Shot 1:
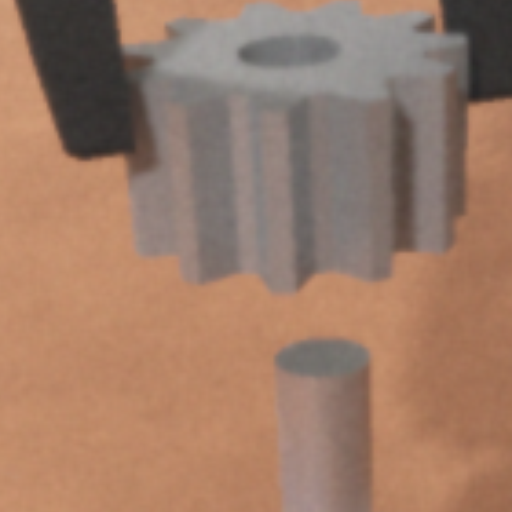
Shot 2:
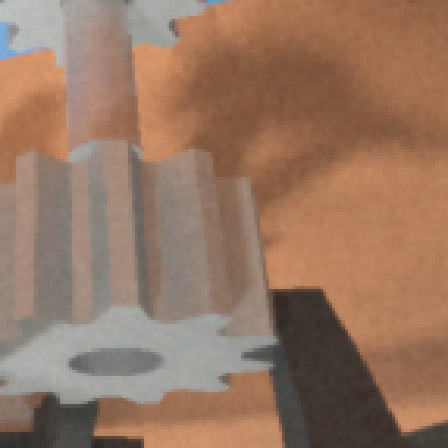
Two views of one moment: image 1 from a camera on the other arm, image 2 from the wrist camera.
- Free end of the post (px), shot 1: [322, 357]
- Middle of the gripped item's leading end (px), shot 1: [298, 222]
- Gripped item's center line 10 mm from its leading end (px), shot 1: [293, 120]
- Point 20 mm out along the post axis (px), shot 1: [315, 152]
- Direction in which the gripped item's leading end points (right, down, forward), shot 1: [0.06, 0.81, 0.58]
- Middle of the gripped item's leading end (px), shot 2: [108, 212]
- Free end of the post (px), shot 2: [105, 158]
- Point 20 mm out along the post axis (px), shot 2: [115, 314]
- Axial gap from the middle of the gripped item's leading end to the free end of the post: 11.0 mm
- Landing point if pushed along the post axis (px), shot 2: [103, 128]
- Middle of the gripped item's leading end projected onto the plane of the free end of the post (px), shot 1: [302, 329]
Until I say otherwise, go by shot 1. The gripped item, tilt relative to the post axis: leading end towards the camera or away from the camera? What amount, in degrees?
2° away
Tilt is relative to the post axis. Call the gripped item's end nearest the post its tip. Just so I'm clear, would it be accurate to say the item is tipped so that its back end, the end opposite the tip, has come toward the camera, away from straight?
Yes
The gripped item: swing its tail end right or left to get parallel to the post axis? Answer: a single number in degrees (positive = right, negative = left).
0
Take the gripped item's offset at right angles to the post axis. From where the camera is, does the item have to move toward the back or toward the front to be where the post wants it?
front
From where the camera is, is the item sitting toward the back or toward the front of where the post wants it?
back
